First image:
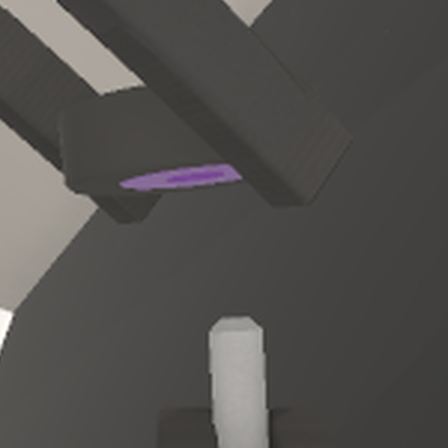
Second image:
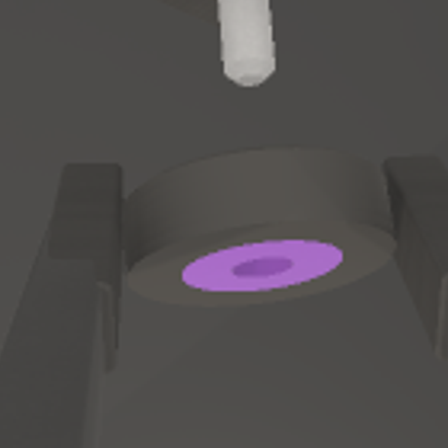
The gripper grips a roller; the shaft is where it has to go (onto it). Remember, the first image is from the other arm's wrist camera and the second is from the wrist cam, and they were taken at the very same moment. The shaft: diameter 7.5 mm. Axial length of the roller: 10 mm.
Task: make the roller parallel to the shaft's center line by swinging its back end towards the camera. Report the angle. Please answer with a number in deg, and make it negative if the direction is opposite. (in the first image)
1
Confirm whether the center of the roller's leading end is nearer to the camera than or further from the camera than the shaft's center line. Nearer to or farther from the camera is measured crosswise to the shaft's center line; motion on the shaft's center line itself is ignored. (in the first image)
Nearer
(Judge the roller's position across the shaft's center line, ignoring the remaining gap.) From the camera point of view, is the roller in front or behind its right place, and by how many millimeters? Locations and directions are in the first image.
In front, 4.3 mm
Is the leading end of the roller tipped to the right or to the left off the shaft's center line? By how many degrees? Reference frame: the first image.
3° right
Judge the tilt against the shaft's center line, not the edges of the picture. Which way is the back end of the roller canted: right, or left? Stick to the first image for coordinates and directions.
It's canted left.
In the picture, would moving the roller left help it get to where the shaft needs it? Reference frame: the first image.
No
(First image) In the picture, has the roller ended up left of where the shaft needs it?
Yes
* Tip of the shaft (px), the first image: (234, 318)
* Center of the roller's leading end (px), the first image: (195, 177)
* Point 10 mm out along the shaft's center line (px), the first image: (230, 246)
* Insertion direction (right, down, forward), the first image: [0.06, 1.00, 0.07]
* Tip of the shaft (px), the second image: (250, 80)
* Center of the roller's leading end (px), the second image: (253, 196)
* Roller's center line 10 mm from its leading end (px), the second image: (262, 267)
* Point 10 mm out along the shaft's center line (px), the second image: (256, 144)
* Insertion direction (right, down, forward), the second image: [-0.07, -0.92, 0.39]
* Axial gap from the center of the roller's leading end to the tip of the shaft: 19.6 mm
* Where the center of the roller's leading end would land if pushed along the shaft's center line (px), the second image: (241, 63)
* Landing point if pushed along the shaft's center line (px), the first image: (204, 320)
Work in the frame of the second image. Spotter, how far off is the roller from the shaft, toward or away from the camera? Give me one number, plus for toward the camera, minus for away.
+5.9 mm
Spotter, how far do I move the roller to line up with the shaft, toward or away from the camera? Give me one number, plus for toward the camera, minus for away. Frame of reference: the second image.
-5.9 mm
